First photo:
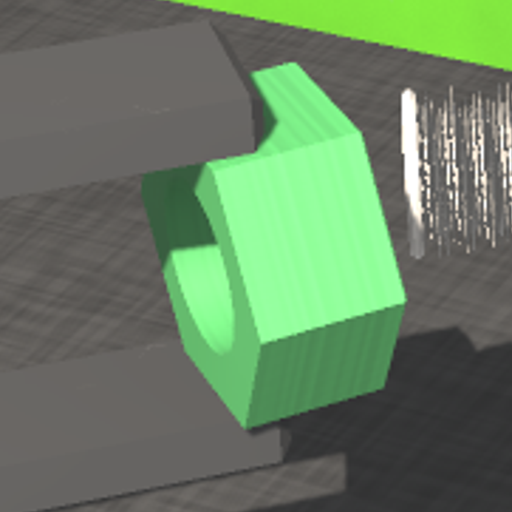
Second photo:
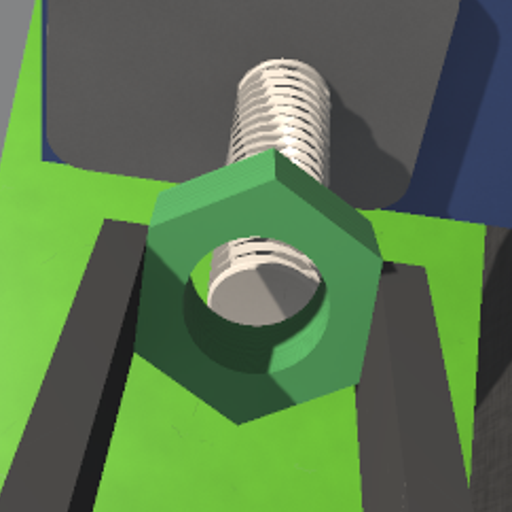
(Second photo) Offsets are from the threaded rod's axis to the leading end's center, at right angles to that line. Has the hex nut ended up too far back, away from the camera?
No
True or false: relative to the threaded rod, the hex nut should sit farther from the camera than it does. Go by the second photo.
True
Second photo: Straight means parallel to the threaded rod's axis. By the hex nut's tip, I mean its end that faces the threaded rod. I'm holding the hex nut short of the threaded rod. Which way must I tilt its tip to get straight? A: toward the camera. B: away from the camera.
A
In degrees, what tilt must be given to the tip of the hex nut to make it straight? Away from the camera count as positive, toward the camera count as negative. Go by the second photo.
-23°
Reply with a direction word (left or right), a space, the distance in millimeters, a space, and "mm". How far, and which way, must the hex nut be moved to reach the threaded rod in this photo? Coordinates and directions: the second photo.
right 2.0 mm
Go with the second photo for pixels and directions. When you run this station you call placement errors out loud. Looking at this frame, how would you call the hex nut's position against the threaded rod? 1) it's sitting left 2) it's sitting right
1
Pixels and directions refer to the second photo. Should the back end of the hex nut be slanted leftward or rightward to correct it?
It should be slanted leftward.
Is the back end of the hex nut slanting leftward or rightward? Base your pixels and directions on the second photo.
It slants rightward.
